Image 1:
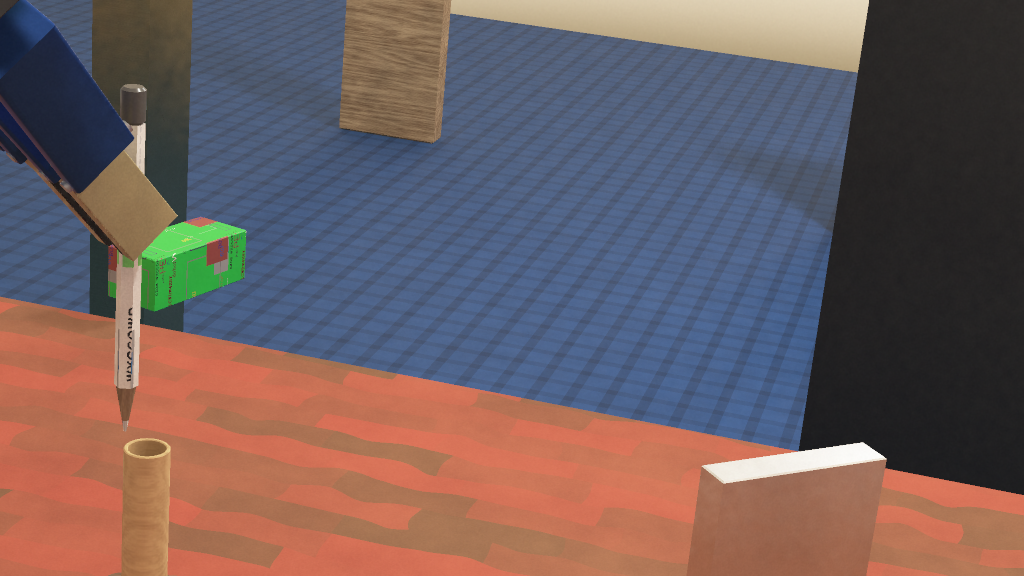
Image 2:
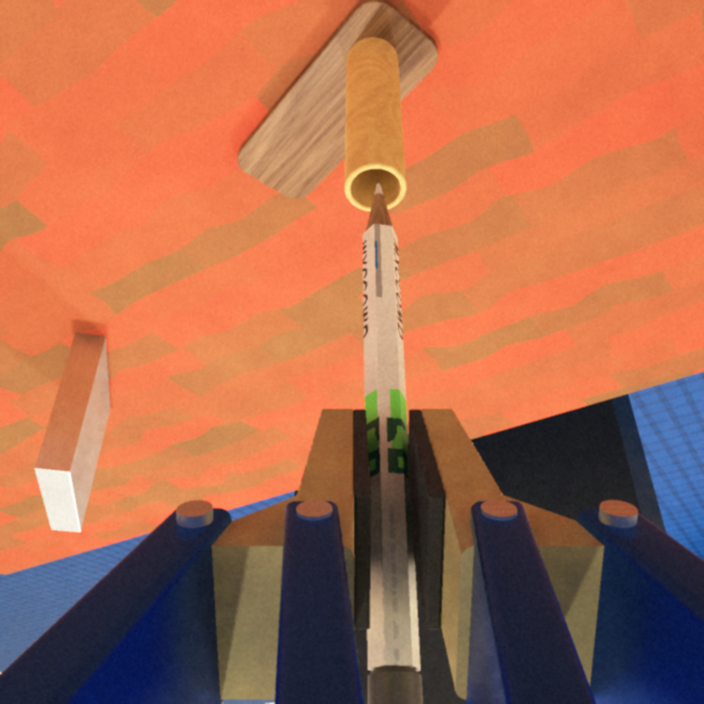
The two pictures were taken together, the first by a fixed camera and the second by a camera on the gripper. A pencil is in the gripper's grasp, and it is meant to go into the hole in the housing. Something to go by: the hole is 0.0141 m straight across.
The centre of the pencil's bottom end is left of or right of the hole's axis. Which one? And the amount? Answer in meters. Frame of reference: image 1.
left, 0.0081 m
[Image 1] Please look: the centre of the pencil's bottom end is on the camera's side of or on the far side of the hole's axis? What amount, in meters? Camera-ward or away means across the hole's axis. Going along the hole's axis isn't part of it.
camera's side, 0.0043 m
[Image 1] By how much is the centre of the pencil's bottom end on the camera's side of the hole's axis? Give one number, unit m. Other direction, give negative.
+0.0043
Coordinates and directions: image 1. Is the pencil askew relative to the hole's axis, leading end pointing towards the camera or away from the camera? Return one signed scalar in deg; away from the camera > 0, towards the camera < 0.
0
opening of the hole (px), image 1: (147, 447)
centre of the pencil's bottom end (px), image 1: (125, 431)
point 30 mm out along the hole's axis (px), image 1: (148, 373)
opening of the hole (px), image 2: (375, 189)
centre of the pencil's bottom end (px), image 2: (378, 184)
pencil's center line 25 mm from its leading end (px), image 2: (380, 255)
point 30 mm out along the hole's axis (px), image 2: (377, 269)
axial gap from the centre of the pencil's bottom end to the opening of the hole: 0.0087 m
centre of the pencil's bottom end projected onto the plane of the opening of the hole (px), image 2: (377, 162)
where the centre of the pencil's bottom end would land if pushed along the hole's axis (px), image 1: (124, 452)
